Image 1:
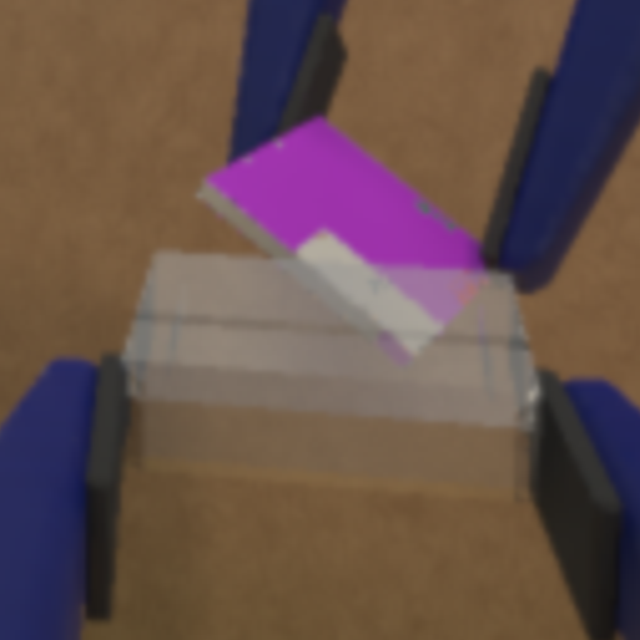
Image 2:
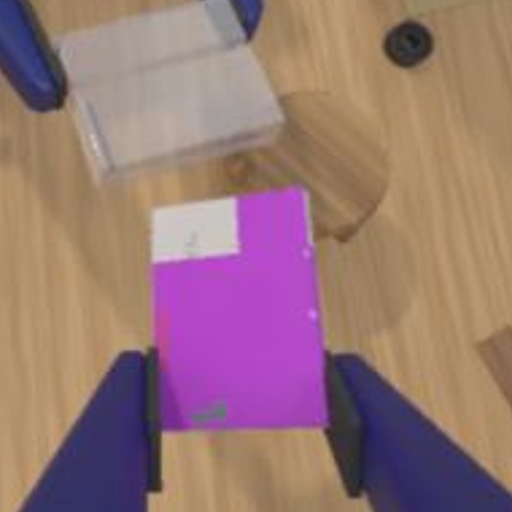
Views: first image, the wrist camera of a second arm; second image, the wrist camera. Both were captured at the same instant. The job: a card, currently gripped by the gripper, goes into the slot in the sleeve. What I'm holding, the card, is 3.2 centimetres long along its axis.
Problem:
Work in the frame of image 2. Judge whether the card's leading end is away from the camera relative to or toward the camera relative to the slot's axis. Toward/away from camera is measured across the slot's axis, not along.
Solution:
away
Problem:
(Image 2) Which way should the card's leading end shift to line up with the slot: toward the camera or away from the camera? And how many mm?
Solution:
toward, 0.7 mm
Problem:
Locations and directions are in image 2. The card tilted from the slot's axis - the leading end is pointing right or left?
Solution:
right
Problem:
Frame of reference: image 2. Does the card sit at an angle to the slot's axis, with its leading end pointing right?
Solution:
yes
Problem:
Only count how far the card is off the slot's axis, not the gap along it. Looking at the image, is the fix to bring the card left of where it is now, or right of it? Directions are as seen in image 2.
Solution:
The fix is to bring it left.
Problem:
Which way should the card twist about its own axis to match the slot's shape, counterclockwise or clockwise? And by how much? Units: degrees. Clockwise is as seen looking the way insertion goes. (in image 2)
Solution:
clockwise, 32°
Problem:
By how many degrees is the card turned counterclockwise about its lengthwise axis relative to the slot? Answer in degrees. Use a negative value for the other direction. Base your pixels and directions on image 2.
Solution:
+32
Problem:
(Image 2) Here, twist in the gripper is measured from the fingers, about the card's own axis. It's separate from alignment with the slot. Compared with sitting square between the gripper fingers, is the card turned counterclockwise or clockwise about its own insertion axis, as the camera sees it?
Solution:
Counterclockwise
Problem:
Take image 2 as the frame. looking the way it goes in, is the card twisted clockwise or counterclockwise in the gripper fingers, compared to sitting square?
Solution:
counterclockwise
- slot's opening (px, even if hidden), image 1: (328, 309)
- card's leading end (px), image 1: (302, 272)
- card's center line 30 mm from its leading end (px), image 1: (399, 199)
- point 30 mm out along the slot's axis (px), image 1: (332, 198)
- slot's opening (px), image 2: (191, 155)
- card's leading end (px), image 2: (226, 200)
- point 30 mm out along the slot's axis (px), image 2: (270, 346)
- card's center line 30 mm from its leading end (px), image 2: (240, 413)
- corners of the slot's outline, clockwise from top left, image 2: (116, 172), (267, 130), (263, 139), (114, 180)
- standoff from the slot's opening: 8.3 mm
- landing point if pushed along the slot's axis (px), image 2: (206, 151)
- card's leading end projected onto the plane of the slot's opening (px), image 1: (300, 306)
